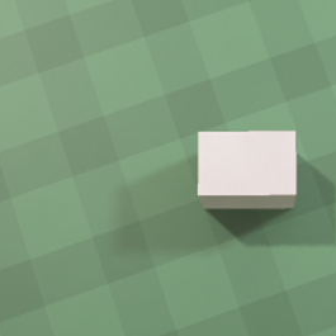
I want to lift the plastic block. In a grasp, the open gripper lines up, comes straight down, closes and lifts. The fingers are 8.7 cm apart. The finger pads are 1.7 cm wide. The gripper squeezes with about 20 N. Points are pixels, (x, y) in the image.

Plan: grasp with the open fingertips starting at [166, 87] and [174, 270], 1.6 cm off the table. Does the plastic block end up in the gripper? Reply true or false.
false
